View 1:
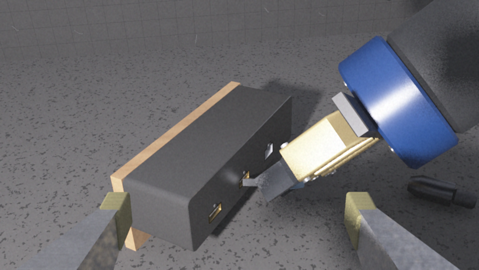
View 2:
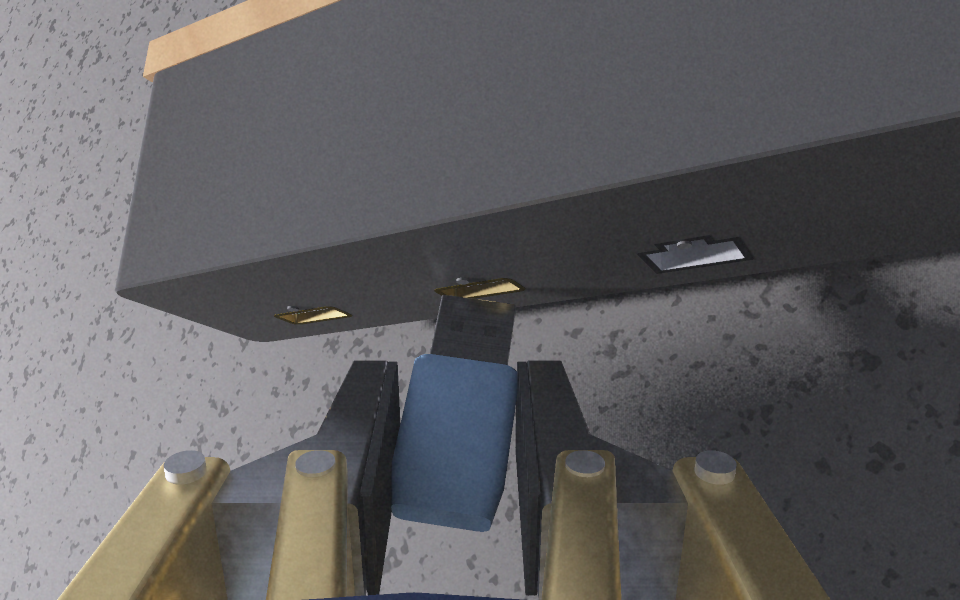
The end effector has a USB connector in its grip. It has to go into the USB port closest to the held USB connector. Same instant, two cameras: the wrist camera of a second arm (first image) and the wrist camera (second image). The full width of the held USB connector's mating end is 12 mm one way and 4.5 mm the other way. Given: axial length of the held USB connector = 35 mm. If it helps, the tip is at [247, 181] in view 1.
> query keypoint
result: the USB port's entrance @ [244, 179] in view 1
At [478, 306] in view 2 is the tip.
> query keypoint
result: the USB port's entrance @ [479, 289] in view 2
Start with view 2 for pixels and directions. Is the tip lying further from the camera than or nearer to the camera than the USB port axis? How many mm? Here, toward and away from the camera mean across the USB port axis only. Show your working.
View 2: tip at [478, 306], USB port at [479, 289]
View 1: tip at [247, 181], USB port at [244, 179]
Let g be the gap along the axis, d the offset away from view 2's camera, and s the offset to the right in view 2
s ≈ 0.0 mm
In view 2 it looks 2.7 mm out along the axis: 0.95 g + 0.33 d = 2.7
In view 1 it looks 0.9 mm across the axis (down is positive): 0.98 d - 0.17 s = 0.9
Solving: g = 2.5 mm, d = 0.9 mm
Answer: Further, 0.9 mm

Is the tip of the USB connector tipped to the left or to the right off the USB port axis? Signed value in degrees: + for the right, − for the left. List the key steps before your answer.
Tip at [478, 306]
30 mm back along its center line: [447, 481]
If it were straight, that would be at [472, 496]
The difference has a component of 24.4 px to the left
At about 6.85 px/mm, that's 24.4 / 6.85 = 3.6 mm
Its back end leans asin(3.6 / 30) = 7° that way, so its tip points to the right
Answer: 7

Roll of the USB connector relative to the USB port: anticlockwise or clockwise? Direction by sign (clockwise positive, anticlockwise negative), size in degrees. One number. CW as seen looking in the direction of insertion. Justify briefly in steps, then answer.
Across its tip, its midline runs from [442, 301] to [515, 311]
Matched to the USB port, that would run from [447, 311] to [511, 300]
So it's rolled about 30° clockwise
Answer: 30

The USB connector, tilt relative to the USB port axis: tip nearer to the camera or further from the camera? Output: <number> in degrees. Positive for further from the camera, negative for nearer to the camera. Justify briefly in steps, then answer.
If it were straight, the USB connector would be seen about 72° from end-on
It's seen about 57° from end-on
Its back end leans 72 - 57 = 15° nearer to the camera, so its tip points further from the camera
Answer: 15
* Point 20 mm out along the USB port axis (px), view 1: [273, 188]
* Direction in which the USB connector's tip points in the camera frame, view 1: [-0.84, 0.04, 0.53]
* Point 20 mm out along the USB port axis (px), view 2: [475, 412]
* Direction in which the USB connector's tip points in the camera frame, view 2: [0.15, -0.82, 0.55]
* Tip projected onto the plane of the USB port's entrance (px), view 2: [479, 291]
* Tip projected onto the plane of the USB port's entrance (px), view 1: [244, 180]

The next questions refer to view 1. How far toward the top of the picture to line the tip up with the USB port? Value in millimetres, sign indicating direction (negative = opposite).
0.9

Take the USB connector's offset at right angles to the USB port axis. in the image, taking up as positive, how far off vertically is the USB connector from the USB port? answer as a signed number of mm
-0.9 mm

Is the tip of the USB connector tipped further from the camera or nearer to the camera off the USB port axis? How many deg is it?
Further, 10°

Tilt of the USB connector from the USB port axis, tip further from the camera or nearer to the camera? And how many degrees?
Further, 10°
